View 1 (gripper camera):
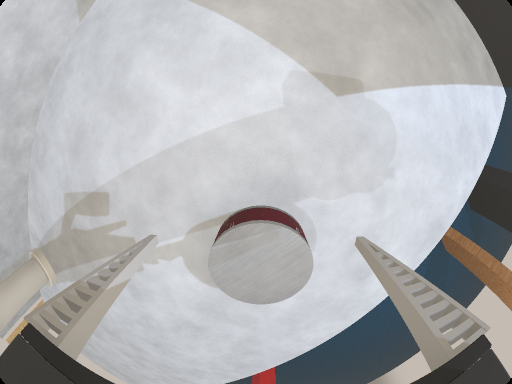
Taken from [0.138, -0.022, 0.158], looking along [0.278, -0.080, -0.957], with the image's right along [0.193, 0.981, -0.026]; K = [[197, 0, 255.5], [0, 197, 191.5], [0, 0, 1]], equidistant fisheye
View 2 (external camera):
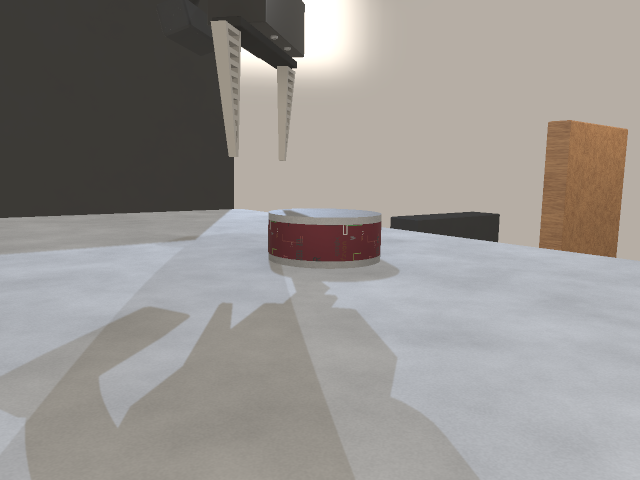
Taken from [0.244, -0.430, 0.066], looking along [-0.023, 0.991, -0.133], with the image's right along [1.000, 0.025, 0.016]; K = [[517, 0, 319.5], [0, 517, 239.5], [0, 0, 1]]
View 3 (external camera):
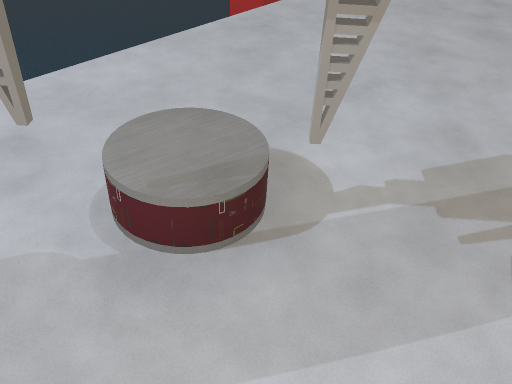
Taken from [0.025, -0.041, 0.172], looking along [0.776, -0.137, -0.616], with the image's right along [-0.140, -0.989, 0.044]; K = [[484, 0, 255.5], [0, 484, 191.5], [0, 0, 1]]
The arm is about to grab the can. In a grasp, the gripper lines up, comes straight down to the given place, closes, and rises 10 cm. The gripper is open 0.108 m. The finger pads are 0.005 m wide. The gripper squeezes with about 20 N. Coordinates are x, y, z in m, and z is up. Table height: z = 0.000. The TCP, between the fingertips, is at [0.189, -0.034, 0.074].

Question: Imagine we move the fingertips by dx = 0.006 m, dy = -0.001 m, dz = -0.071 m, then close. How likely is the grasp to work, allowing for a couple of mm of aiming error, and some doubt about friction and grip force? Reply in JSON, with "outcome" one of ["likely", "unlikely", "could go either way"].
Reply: {"outcome": "unlikely"}

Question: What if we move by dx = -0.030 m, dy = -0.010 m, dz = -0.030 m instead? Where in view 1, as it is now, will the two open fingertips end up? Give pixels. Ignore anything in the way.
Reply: [152, 178] and [320, 177]

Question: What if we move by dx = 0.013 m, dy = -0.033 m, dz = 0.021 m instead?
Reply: [108, 278] and [305, 299]
